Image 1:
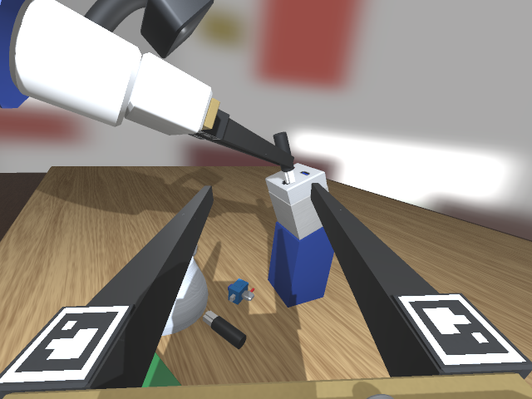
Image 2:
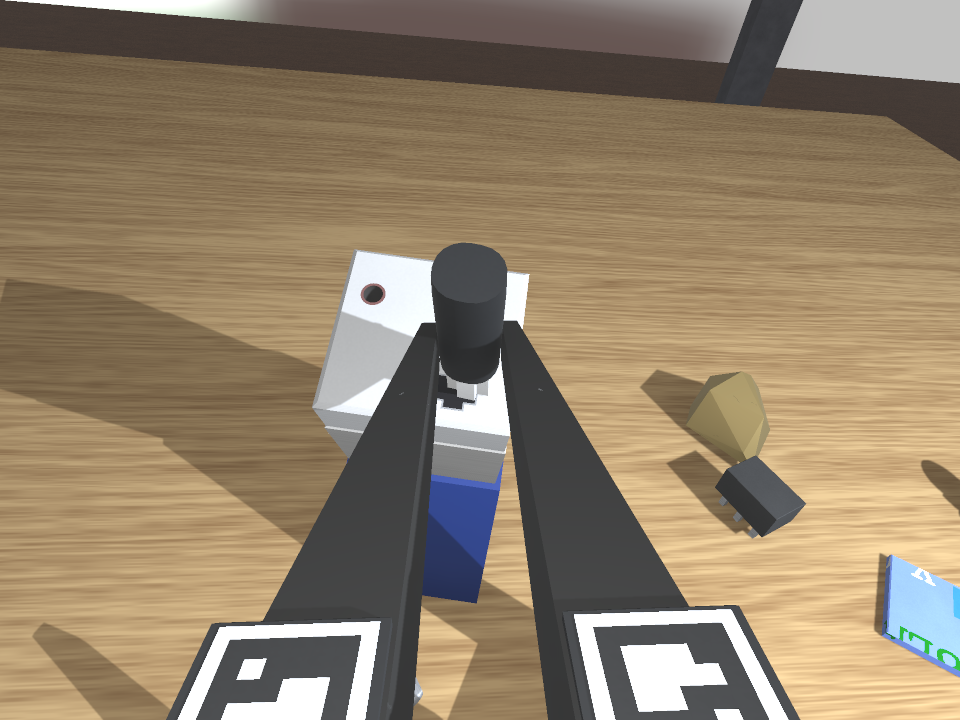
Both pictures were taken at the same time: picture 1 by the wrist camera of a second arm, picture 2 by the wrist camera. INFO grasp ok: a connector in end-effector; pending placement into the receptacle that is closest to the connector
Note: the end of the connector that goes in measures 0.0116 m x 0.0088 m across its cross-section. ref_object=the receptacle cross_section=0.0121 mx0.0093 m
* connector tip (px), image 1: (290, 181)
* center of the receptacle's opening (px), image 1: (287, 182)
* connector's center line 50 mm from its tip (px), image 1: (280, 139)
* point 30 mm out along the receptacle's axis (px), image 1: (280, 158)
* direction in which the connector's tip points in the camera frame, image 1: [0.26, 0.87, 0.42]
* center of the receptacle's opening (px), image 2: (455, 389)
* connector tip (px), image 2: (470, 381)
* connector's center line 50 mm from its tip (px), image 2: (469, 287)
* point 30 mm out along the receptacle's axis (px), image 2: (455, 346)
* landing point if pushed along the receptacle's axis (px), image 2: (470, 382)
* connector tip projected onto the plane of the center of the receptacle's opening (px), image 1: (290, 181)
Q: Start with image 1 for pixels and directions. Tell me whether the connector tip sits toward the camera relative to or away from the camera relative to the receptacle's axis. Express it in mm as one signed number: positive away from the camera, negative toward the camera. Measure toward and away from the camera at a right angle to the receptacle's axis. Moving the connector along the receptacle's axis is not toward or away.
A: -2
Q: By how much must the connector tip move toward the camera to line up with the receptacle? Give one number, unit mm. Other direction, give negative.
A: -2
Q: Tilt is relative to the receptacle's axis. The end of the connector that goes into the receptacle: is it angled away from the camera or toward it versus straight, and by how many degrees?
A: Toward the camera, 3°
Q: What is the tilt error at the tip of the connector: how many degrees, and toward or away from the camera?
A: 3° toward the camera
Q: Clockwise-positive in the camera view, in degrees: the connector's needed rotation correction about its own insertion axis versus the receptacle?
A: -5°
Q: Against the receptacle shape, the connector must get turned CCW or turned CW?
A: CCW
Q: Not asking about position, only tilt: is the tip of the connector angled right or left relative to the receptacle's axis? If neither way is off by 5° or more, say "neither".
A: neither
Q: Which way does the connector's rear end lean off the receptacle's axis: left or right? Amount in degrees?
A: right, 1°
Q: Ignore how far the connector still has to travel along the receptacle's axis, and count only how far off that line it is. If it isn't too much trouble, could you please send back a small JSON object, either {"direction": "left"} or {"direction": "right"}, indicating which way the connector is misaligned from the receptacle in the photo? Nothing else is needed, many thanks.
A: {"direction": "right"}
